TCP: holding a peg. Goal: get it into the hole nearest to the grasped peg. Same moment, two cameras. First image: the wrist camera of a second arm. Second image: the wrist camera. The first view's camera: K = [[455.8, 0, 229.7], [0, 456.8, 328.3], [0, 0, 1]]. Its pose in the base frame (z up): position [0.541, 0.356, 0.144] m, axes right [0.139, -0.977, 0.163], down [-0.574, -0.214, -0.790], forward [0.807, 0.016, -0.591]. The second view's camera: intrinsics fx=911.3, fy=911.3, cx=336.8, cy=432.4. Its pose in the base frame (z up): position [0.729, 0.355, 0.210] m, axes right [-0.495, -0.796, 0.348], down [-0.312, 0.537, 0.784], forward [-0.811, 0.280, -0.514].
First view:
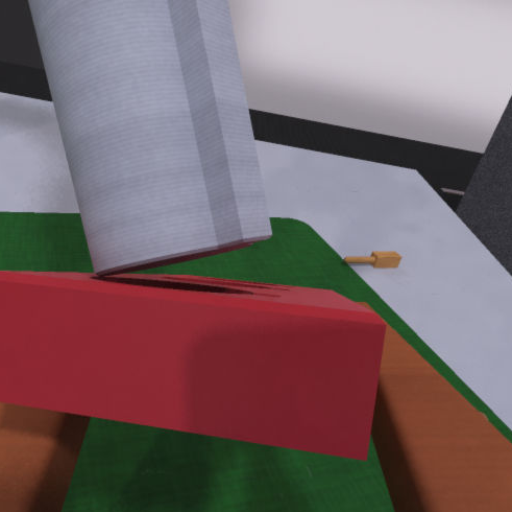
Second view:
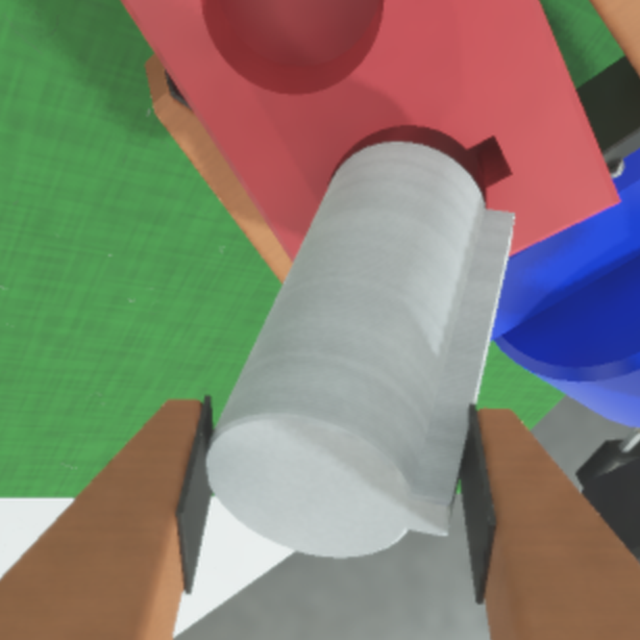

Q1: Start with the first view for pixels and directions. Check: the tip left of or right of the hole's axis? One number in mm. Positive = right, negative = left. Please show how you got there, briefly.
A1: Tip at [176, 260], hole at [174, 284]
Gap along the axis ≈ 4.1 mm
Pushed straight in, it lands at [174, 284]
Its miss has a component of 0.4 px right
Scale that way ≈ 5.86 px/mm
Offset = 0.4 / 5.86 = 0.1 mm
Answer: 0.1
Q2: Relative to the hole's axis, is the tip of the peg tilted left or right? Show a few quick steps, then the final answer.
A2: Tip at [176, 260]
30 mm back along its center line: [136, 78]
If it were straight, that would be at [192, 75]
The difference has a component of 56.1 px left
At about 6.26 px/mm, that's 56.1 / 6.26 = 9.0 mm
Its rear end leans asin(9.0 / 30) = 17° that way, so its tip points right
Answer: right
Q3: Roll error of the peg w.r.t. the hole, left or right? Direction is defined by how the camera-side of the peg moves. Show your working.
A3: Across its tip, its midline runs from [113, 271] to [225, 252]
Matched to the hole, that would run from [151, 262] to [194, 259]
So it's rolled about 31° left
Answer: left
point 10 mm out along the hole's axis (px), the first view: [179, 225]
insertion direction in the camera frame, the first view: [-0.10, 0.99, 0.13]
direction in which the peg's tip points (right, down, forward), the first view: [0.20, 0.97, 0.13]
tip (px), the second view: [405, 214]
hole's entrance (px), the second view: [405, 206]
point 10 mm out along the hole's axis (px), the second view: [408, 230]
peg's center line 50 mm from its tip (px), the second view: [330, 425]
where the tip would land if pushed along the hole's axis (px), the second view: [405, 204]
